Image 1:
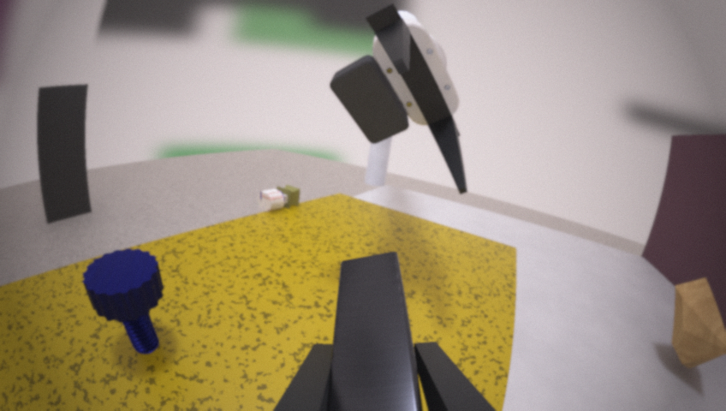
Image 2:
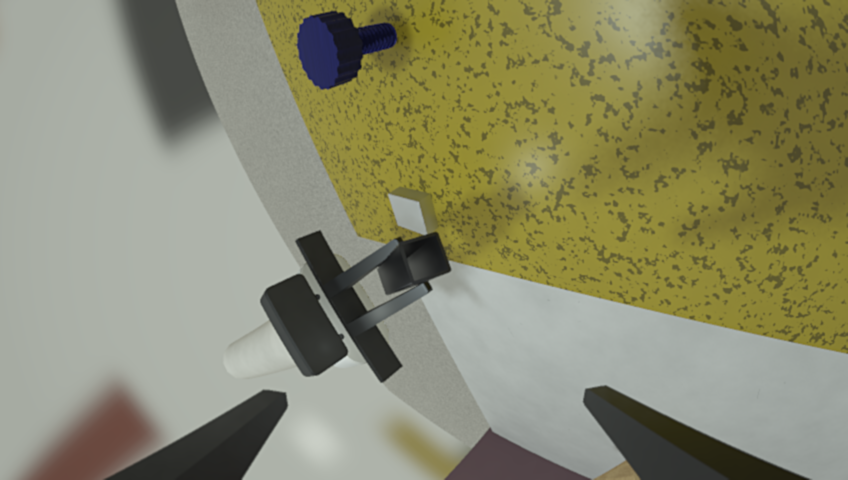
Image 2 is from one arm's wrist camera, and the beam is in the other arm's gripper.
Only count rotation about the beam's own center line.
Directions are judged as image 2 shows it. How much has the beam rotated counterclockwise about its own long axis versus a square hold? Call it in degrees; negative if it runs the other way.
-13

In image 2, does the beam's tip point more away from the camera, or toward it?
toward

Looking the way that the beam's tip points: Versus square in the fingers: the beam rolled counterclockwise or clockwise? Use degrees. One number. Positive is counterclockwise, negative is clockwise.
13
